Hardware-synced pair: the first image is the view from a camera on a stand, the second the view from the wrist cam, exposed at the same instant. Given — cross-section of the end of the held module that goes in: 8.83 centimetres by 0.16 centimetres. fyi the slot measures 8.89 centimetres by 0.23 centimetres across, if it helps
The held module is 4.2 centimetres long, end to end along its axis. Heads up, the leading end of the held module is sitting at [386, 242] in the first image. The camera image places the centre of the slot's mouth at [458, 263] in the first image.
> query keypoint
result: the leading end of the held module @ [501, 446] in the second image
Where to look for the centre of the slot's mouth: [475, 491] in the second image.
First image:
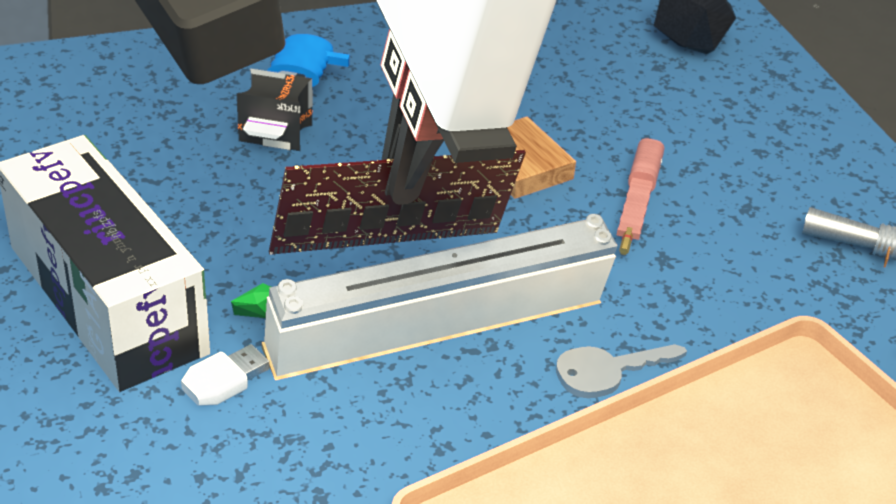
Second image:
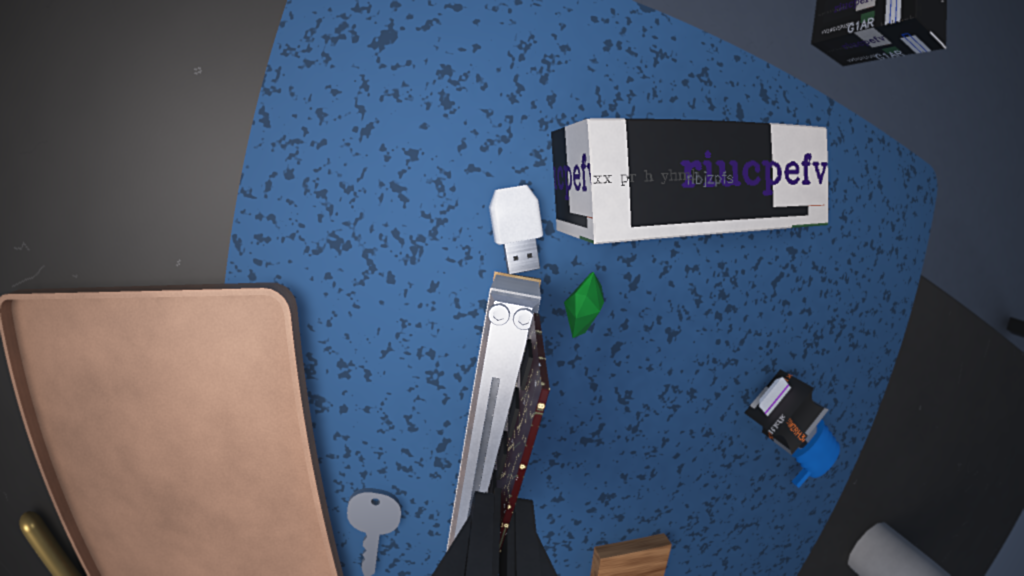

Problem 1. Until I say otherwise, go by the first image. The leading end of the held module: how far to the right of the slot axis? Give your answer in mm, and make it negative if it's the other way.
-27.8
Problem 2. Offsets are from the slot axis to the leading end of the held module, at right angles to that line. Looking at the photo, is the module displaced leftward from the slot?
Yes
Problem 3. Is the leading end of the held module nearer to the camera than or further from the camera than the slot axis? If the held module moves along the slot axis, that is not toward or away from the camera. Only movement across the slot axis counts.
nearer
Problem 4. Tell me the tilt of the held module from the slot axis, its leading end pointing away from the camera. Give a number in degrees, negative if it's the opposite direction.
-6
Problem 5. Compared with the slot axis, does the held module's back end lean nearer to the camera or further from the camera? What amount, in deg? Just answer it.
further, 6°
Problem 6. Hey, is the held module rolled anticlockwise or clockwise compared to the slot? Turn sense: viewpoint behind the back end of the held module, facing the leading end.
clockwise
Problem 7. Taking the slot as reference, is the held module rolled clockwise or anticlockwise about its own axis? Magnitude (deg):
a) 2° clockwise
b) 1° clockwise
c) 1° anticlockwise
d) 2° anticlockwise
a
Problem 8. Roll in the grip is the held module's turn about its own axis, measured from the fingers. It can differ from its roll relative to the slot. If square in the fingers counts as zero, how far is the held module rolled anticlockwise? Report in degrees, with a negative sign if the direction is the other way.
-1
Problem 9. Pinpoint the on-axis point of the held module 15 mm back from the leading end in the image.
[394, 213]
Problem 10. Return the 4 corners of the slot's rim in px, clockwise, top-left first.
[349, 285], [559, 239], [561, 243], [351, 289]
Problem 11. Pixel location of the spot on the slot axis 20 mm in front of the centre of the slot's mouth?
[466, 230]
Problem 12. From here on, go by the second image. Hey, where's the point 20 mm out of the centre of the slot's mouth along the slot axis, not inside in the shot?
[469, 525]
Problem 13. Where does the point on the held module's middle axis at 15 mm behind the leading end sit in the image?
[500, 477]
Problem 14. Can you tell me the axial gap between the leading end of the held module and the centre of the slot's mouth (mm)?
15.9 mm
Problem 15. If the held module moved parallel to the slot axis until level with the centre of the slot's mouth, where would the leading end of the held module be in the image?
[504, 423]
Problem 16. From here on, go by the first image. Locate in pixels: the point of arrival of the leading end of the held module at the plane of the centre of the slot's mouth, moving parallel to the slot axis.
[381, 268]
